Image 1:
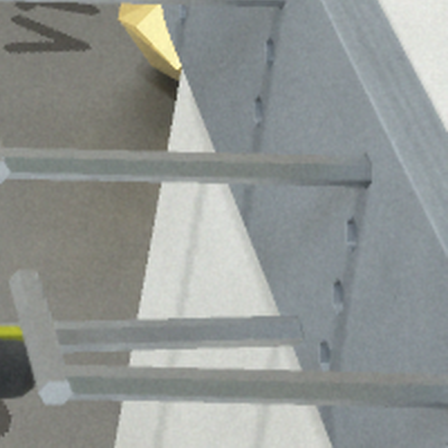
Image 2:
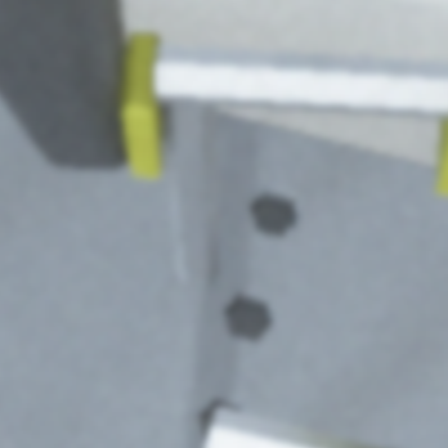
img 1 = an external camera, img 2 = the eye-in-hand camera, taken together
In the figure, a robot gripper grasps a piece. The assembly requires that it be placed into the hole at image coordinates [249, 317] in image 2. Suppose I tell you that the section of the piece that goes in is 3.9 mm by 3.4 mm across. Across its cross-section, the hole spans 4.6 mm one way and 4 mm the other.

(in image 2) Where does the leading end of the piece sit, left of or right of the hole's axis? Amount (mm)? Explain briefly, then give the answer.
Tip at [198, 271], hole at [249, 317]
Gap along the axis ≈ 6.2 mm
Pushed straight in, it lands at [194, 288]
Its miss has a component of 55.2 px left
Scale that way ≈ 11.15 px/mm
Offset = 55.2 / 11.15 = 5.0 mm
=> left, 5.0 mm
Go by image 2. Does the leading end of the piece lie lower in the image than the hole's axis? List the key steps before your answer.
Tip at [198, 271], hole at [249, 317]
Gap along the axis ≈ 6.2 mm
Pushed straight in, it lands at [194, 288]
Its miss has a component of 27.8 px up in the image
Scale that way ≈ 10.92 px/mm
Offset = 27.8 / 10.92 = 2.5 mm
=> no
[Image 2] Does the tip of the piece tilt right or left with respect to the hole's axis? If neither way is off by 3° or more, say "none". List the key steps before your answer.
Tip at [198, 271]
50 mm back along its center line: [187, 80]
If it were straight, that would be at [244, 94]
The difference has a component of 56.2 px left
At about 14.8 px/mm, that's 56.2 / 14.8 = 3.8 mm
Its back end leans asin(3.8 / 50) = 4° that way, so its tip points right
=> right
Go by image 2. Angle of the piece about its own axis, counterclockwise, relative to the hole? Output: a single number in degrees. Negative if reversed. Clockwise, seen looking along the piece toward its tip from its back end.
10
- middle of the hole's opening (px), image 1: [337, 296]
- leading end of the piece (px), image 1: [298, 330]
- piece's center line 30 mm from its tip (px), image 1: [66, 336]
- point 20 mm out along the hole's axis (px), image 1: [181, 292]
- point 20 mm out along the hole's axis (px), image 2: [269, 263]
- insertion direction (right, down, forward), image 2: [-0.09, 0.14, 0.99]
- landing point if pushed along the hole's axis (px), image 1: [347, 331]
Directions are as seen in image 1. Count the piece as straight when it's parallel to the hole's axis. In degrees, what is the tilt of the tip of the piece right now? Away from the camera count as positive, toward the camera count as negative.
+3°
